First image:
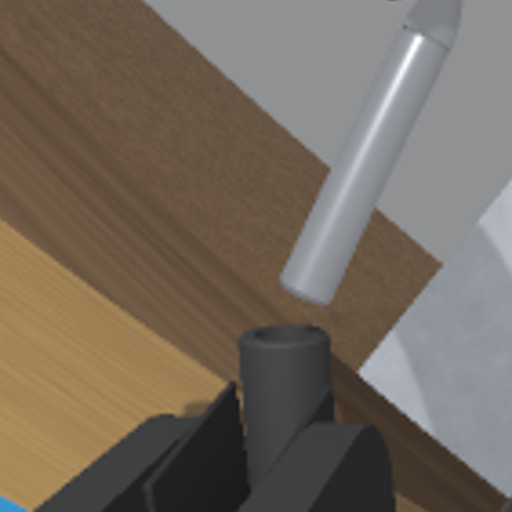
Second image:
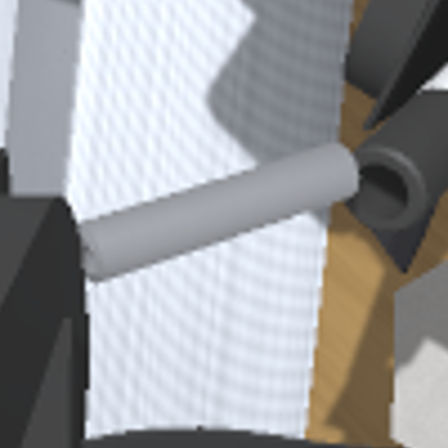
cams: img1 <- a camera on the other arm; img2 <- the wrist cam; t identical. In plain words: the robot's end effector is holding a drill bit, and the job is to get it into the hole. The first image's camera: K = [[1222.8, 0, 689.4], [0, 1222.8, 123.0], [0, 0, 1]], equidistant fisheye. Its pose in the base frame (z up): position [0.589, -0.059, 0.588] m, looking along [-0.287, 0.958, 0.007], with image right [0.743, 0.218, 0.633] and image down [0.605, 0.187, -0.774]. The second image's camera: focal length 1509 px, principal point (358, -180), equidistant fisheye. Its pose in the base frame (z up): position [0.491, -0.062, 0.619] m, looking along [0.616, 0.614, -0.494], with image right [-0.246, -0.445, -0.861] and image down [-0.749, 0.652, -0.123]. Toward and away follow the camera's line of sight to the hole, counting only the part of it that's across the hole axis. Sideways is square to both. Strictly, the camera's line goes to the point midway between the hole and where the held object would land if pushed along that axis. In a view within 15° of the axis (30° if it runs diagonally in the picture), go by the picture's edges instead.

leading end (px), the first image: (302, 296)
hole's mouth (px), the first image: (283, 333)
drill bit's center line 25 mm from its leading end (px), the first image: (427, 34)
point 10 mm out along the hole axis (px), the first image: (278, 221)
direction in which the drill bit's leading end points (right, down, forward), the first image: [-0.41, 0.90, -0.16]
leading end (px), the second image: (345, 168)
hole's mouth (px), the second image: (380, 192)
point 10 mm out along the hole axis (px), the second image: (330, 241)
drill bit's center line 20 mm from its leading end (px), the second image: (136, 237)
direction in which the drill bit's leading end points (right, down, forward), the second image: [0.79, -0.14, 0.60]
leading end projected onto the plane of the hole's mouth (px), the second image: (364, 150)
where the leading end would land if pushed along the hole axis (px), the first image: (304, 341)
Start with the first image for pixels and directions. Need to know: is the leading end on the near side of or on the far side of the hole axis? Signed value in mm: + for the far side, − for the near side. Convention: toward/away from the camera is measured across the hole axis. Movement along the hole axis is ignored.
-3.5
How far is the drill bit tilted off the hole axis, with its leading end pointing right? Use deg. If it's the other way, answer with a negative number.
-27.4
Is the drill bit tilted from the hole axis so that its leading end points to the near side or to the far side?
near side
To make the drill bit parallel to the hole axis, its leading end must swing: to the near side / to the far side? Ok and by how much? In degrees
far side, 3.9 degrees
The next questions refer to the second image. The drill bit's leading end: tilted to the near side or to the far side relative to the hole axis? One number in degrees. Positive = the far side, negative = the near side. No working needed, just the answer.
-19.2
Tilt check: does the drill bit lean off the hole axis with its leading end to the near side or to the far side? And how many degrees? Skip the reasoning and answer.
near side, 19.2 degrees
